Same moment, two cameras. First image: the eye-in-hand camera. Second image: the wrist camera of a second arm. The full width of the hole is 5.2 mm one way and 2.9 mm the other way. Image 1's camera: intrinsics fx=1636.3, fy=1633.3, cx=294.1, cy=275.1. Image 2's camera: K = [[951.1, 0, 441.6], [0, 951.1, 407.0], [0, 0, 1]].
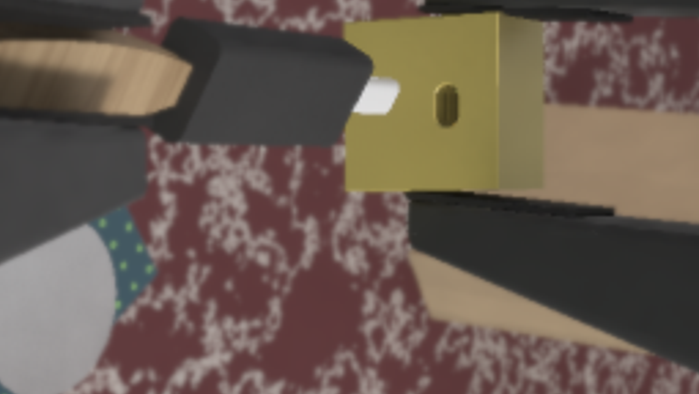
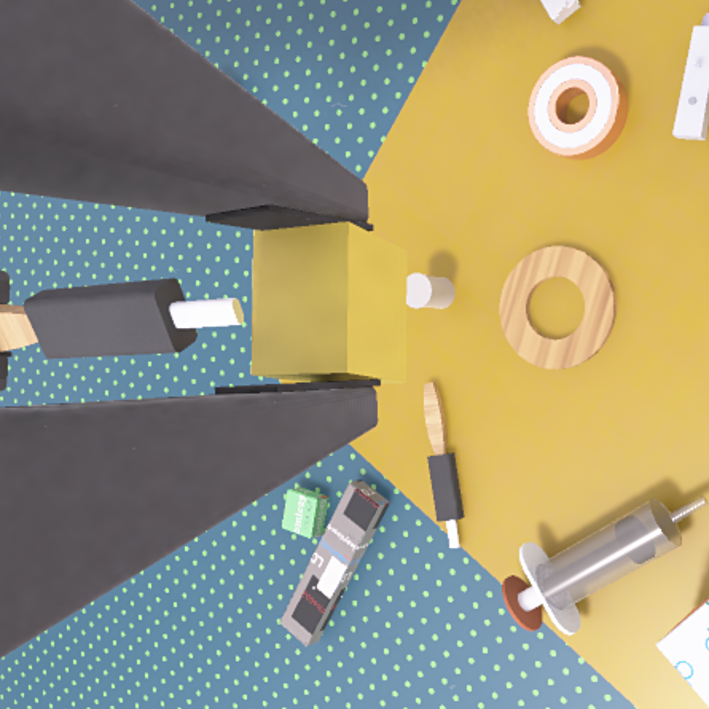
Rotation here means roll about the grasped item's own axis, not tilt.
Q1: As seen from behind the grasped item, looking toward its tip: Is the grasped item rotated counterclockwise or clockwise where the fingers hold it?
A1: clockwise

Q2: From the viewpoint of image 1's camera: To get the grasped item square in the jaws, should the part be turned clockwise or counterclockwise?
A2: counterclockwise
